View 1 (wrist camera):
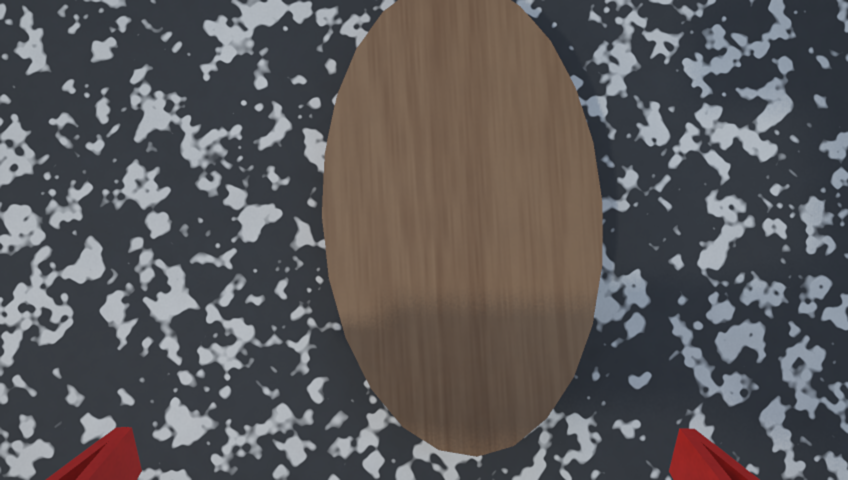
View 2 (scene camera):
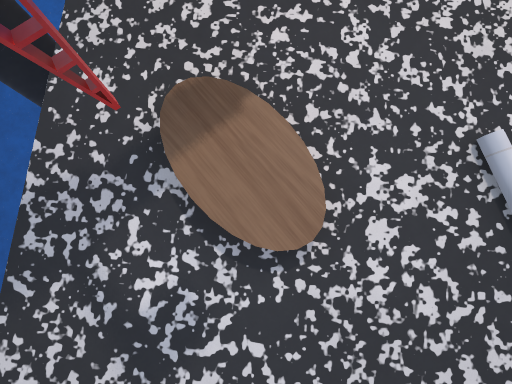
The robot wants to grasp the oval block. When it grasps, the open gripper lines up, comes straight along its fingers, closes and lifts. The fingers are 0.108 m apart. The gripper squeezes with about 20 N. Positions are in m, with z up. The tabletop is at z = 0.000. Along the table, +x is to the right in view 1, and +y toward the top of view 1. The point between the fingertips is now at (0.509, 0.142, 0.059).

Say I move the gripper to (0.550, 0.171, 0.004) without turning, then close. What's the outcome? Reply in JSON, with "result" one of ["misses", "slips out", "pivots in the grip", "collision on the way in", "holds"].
{"result": "collision on the way in"}

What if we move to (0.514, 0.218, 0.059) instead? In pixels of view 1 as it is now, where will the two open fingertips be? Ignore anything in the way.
(176, 78) and (683, 88)

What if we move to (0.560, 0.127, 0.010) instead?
(399, 443) and (756, 443)

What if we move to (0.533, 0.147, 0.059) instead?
(255, 423) and (784, 424)

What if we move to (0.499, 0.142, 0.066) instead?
(58, 463) and (639, 463)
